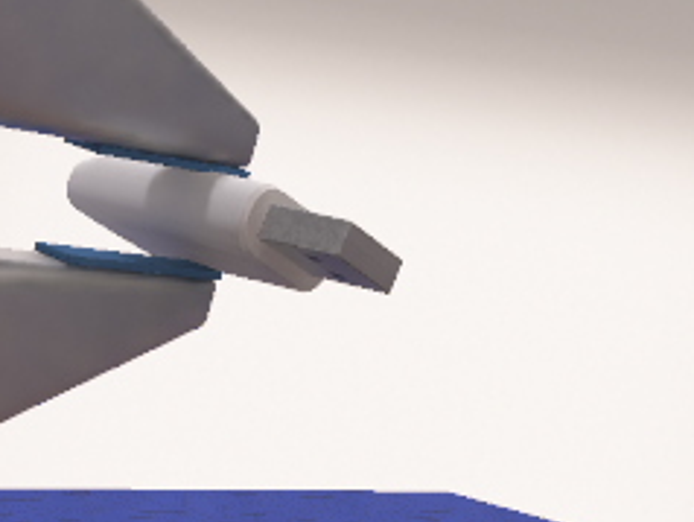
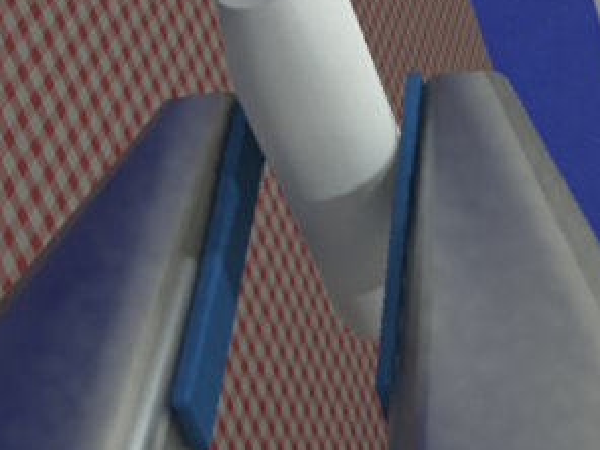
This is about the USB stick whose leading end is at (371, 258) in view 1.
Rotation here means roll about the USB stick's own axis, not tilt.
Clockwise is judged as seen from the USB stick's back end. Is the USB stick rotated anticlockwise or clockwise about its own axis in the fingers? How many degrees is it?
anticlockwise, 18 deg

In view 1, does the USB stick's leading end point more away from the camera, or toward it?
toward

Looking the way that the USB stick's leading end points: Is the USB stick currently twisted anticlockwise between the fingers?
yes

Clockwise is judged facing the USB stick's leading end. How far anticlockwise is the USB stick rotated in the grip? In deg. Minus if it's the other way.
-18

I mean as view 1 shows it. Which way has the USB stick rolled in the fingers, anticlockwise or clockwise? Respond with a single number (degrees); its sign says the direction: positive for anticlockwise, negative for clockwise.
-18
